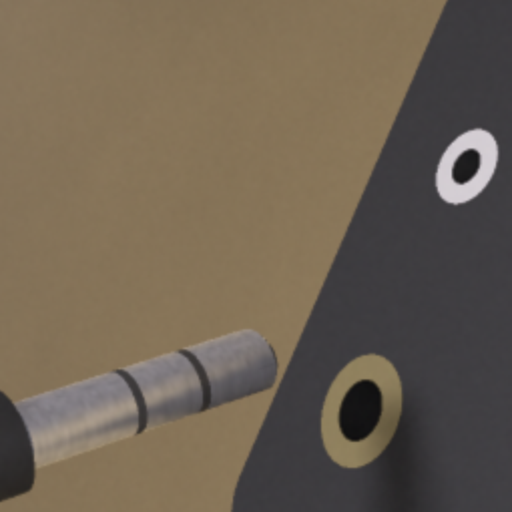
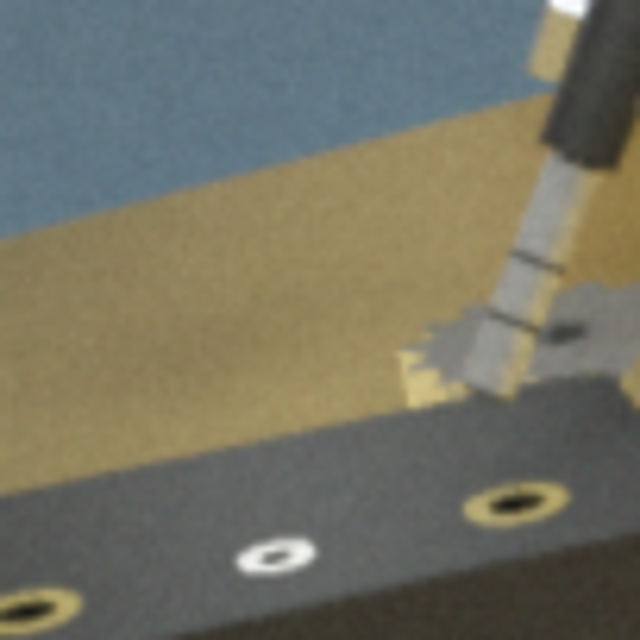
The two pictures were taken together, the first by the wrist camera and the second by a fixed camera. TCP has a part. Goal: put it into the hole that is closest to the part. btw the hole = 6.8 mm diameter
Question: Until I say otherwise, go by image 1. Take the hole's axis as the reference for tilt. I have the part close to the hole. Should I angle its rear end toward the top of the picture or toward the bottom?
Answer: Top
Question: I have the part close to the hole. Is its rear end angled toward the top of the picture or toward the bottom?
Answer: Bottom
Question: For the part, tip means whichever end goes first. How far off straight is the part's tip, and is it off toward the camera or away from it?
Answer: 9°, away from the camera
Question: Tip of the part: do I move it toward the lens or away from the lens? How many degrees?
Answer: Toward the lens, 9°
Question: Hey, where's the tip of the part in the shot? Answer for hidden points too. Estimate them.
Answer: x=263, y=356
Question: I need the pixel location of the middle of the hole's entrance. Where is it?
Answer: x=360, y=410
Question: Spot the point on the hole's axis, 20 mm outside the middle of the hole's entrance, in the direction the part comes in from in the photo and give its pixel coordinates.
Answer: x=203, y=344
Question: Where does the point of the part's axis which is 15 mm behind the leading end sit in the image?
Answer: x=141, y=396
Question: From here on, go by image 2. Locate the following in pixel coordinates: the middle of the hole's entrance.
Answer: x=516, y=503
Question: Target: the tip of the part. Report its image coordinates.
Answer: x=484, y=397
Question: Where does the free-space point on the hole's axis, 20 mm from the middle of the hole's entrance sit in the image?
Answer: x=487, y=345
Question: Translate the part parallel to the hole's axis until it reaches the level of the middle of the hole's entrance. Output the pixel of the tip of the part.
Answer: x=504, y=504
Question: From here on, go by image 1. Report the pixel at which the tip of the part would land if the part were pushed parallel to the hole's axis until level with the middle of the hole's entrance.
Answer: x=369, y=401
